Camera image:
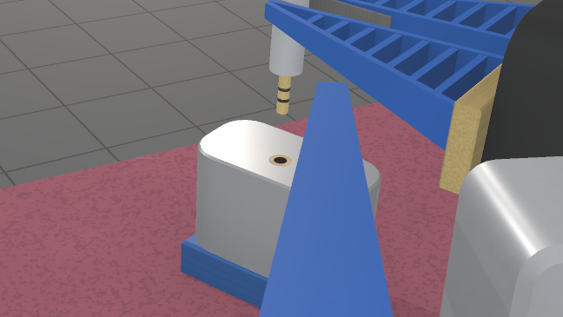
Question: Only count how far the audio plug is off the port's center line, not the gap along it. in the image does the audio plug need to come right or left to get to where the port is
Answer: right

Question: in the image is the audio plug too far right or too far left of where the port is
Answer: too far left

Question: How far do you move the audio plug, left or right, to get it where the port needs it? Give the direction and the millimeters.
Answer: 0.6 mm right
